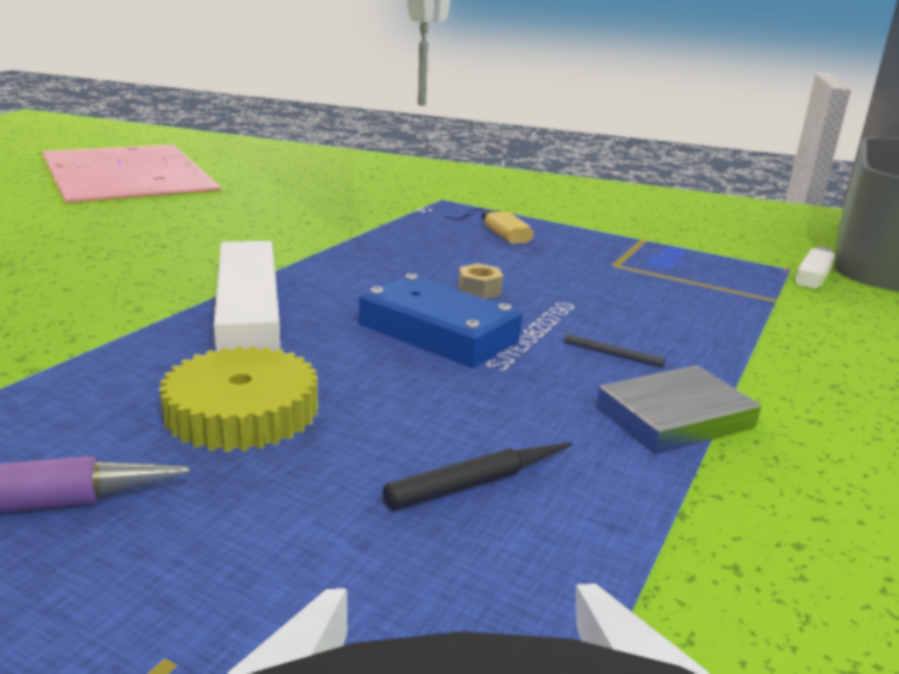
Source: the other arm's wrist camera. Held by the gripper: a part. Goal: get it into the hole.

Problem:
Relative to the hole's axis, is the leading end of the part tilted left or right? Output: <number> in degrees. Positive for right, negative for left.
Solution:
0

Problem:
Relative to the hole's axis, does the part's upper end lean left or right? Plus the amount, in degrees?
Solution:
0 degrees
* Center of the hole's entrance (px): (415, 293)
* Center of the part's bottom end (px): (421, 105)
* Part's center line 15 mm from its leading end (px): (423, 64)
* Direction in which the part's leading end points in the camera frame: [-0.05, 0.90, 0.42]
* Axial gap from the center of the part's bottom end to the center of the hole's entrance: 78.4 mm
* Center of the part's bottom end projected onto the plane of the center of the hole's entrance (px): (414, 293)
